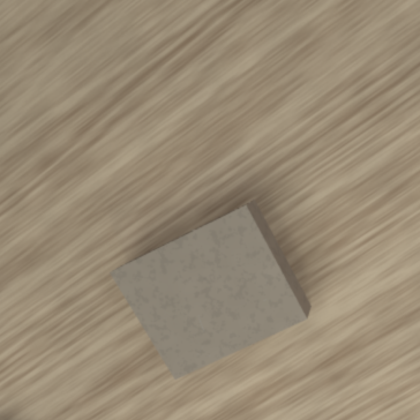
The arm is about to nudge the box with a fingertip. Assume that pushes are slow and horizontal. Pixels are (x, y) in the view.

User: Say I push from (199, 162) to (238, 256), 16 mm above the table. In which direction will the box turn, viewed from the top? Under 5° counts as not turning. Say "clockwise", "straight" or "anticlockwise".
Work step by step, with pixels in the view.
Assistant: In the view, it goes mostly down.
The center of mass is at (214, 290).
The push's line passes right of the center of mass.
Pushing down, right of the center of mass, turns it clockwise.
Answer: clockwise
